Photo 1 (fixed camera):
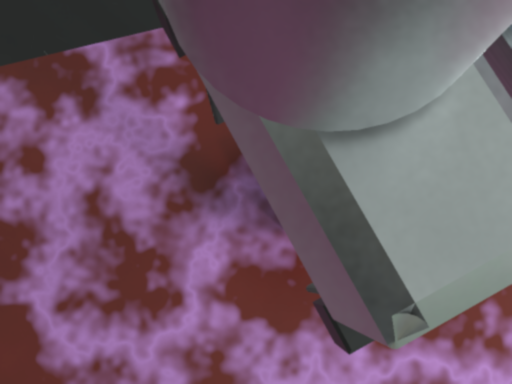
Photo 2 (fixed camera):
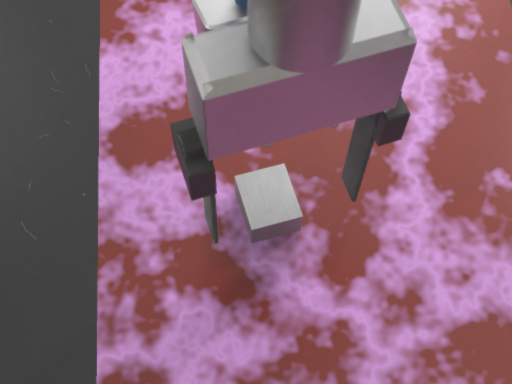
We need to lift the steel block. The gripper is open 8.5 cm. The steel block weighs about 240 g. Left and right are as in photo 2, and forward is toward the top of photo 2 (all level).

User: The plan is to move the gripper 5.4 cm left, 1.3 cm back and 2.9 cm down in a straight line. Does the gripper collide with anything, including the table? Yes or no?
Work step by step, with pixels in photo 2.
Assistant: Path of the gripper's tip: (281, 208) to (195, 246)
Height above the table: 4.3 cm to 1.4 cm
After 4.5 cm, a finger hits the steel block at (281, 203).
Answer: Yes
